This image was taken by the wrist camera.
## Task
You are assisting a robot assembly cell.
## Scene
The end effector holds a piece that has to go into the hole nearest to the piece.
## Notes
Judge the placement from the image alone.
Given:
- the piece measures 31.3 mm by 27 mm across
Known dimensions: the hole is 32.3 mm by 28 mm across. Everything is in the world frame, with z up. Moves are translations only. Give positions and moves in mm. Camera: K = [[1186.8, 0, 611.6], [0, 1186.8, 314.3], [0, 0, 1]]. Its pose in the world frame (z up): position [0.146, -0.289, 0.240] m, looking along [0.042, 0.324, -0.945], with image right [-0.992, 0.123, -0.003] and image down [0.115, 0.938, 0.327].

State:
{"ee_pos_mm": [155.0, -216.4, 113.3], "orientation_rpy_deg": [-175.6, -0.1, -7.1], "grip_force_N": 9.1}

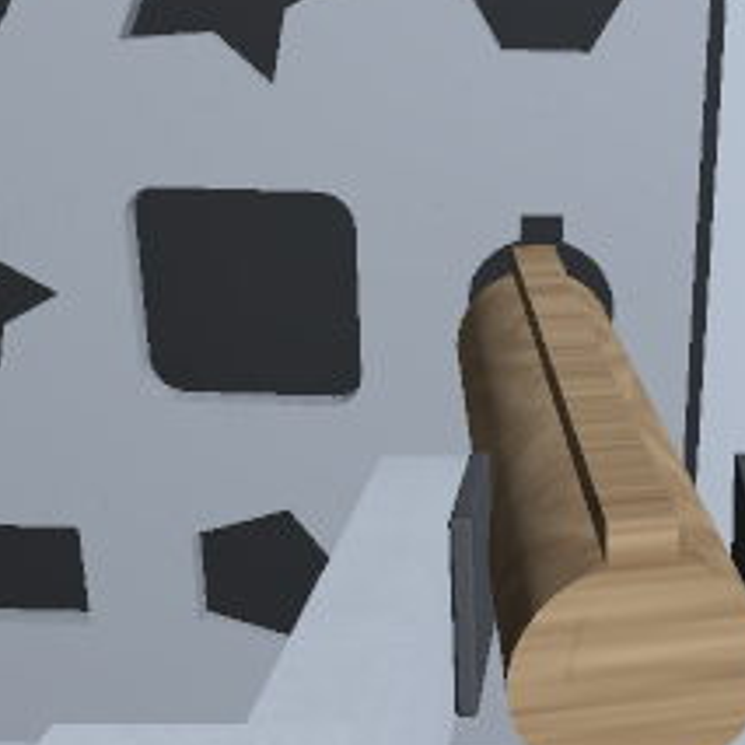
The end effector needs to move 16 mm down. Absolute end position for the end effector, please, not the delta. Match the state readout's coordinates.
[155.0, -216.4, 97.3]

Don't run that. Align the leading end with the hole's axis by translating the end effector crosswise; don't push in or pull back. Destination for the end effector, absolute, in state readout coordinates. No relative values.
[155.2, -216.4, 113.3]
